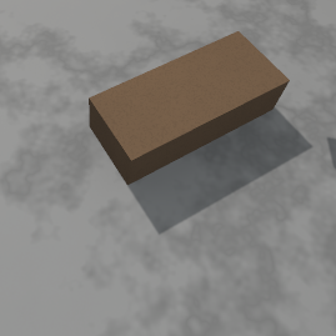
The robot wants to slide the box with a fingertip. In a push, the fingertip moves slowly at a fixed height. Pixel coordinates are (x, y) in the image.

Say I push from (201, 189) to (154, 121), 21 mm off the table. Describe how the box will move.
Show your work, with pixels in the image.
In the image, it goes mostly up.
The center of mass is at (185, 104). Projected to the push's height, it's at (188, 94).
The push's line passes left of the center of mass.
Pushing up, left of the center of mass, turns it clockwise.
Answer: It slides, and turns clockwise by about 25° (seen from above).
